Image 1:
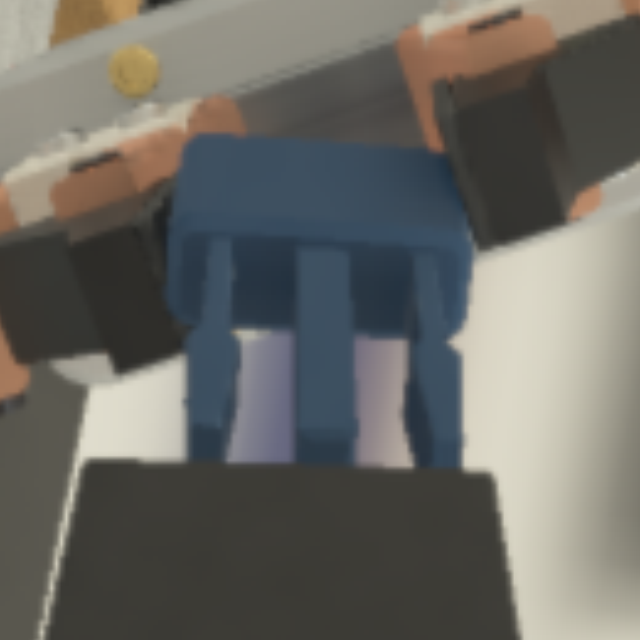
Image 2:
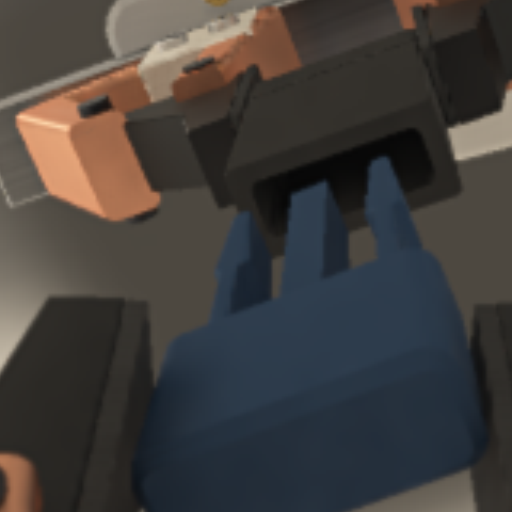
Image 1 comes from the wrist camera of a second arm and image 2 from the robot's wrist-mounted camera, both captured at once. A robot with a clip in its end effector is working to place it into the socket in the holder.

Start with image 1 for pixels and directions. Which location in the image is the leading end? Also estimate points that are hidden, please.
(325, 476)

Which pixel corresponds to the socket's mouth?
(287, 548)

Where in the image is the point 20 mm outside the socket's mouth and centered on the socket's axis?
(291, 385)

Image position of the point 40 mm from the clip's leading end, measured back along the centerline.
(318, 221)

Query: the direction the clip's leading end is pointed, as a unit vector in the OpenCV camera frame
[0.04, 0.52, -0.85]

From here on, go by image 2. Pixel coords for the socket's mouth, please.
(343, 183)

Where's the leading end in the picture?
(320, 212)

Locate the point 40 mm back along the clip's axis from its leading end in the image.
(310, 414)

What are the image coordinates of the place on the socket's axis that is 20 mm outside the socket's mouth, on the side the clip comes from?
(340, 255)

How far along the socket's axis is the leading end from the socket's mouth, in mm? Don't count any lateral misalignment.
7.7 mm

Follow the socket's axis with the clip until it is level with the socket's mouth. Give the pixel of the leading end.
(323, 187)

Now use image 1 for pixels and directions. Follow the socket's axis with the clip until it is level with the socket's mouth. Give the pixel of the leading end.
(325, 544)

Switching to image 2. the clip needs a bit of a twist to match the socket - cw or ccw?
cw

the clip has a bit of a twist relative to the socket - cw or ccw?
ccw

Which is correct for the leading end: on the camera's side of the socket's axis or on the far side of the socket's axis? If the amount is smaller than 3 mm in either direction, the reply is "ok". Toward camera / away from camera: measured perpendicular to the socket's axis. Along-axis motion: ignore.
ok

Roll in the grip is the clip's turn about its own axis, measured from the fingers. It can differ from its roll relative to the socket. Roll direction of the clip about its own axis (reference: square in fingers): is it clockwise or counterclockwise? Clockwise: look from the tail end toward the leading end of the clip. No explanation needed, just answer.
counterclockwise

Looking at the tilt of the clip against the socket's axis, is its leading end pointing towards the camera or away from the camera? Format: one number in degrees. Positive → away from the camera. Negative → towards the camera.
0

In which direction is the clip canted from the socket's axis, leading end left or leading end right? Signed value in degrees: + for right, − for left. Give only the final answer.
-1

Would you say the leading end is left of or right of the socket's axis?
left

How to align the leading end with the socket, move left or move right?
right
